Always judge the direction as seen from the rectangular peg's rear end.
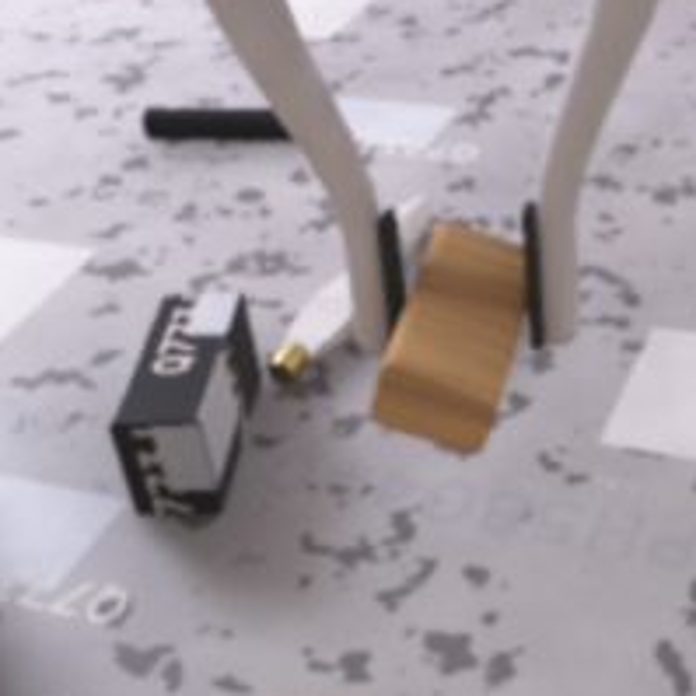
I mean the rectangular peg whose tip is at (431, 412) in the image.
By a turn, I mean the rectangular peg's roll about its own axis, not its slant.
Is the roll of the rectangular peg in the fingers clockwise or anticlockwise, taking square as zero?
anticlockwise
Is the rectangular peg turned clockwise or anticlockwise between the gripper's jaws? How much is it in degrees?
anticlockwise, 20°
